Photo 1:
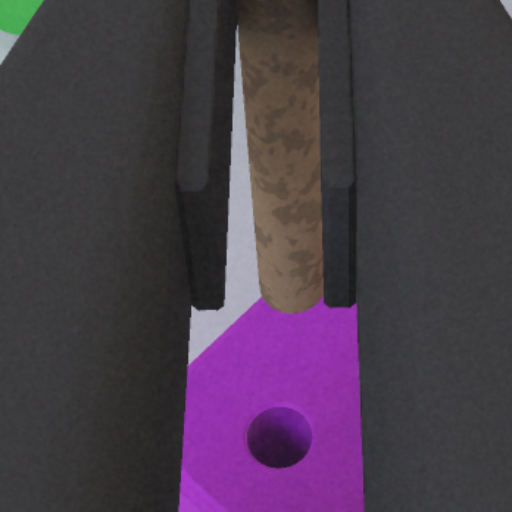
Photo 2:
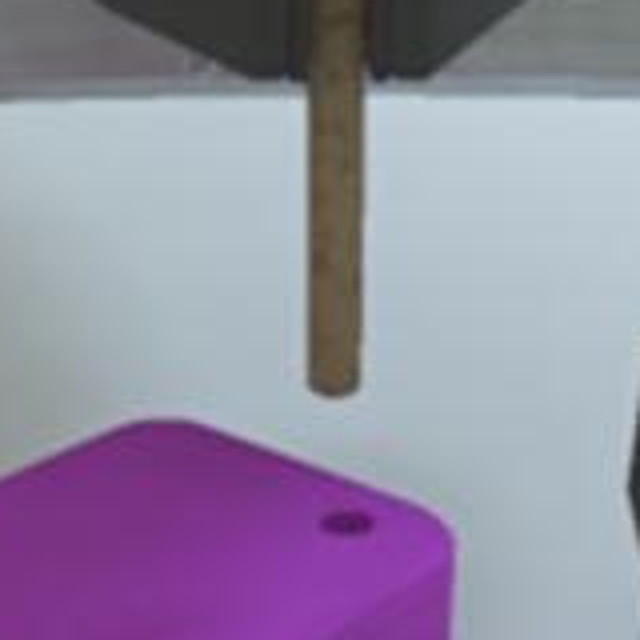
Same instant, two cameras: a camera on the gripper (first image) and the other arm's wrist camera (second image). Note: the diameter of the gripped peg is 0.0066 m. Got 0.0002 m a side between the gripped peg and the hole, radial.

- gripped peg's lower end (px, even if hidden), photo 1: [292, 289]
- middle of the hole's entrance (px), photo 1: [279, 435]
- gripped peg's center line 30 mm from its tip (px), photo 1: [281, 88]
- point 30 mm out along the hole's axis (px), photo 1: [267, 275]
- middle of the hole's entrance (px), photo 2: [346, 521]
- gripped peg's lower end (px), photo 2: [333, 390]
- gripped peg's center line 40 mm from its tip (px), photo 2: [336, 54]
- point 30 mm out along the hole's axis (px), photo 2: [350, 295]
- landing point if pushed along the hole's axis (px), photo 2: [332, 540]
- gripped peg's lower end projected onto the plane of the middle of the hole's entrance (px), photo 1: [298, 391]

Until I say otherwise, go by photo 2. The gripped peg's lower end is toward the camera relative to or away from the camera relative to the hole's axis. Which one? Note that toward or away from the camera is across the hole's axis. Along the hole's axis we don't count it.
toward

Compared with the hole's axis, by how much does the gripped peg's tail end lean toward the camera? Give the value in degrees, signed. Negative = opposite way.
0
